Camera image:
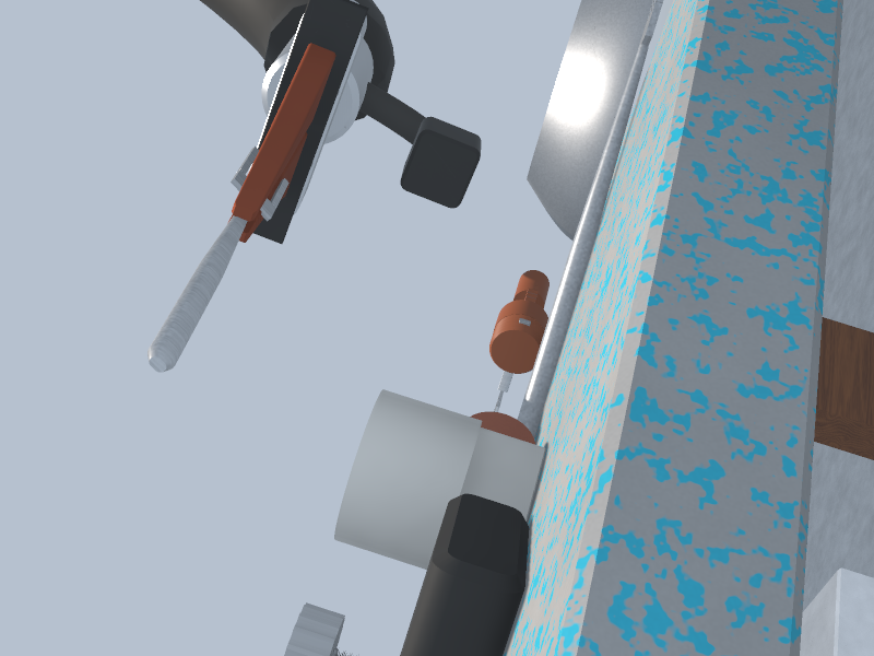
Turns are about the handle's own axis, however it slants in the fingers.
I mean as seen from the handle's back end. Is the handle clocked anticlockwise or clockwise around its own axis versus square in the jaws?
anticlockwise
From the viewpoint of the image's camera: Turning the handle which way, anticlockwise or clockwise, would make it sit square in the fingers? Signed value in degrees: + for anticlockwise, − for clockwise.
28
